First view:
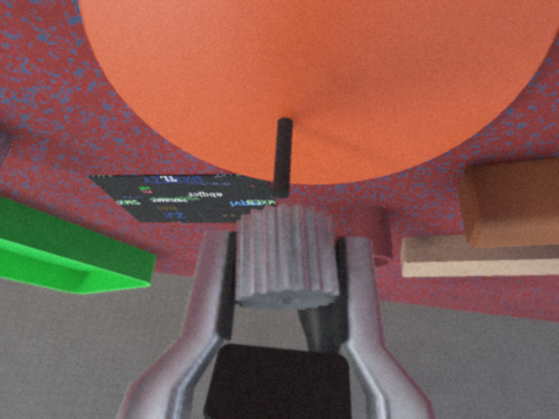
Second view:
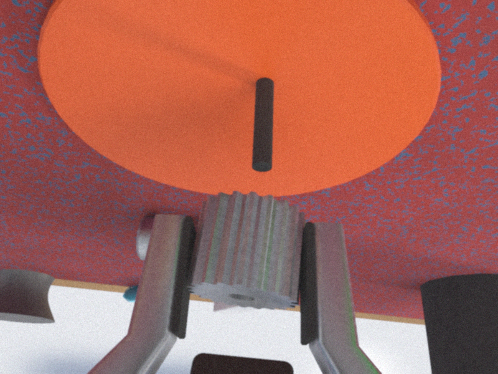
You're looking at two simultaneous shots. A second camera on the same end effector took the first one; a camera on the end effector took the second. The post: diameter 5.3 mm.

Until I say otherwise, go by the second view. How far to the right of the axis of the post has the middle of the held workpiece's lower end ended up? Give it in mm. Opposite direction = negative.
-1.7
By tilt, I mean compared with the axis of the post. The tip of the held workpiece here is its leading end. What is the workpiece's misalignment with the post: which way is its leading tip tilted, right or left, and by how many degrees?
Right, 5 degrees
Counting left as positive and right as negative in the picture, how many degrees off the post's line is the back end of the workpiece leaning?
5°
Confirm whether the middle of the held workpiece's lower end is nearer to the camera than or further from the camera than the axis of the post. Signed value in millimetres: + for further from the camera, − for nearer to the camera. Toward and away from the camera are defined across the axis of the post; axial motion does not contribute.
4.0
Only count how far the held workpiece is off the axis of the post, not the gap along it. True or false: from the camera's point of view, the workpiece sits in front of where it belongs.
False
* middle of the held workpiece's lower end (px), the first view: (284, 224)
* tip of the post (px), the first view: (280, 194)
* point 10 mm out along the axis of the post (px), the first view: (278, 225)
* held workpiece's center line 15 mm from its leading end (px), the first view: (286, 277)
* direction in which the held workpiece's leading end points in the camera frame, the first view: [-0.05, -0.90, 0.44]
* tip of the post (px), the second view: (261, 167)
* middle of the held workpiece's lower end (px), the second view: (253, 213)
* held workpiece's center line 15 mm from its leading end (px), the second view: (245, 271)
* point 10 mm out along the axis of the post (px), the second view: (260, 202)
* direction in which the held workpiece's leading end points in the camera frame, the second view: [0.14, -0.89, 0.43]
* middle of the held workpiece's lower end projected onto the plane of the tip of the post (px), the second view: (255, 174)
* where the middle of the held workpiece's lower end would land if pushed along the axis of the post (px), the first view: (286, 188)
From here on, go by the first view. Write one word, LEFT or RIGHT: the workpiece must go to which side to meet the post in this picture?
LEFT
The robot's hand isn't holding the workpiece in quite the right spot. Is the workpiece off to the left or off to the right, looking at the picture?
It's off to the right.
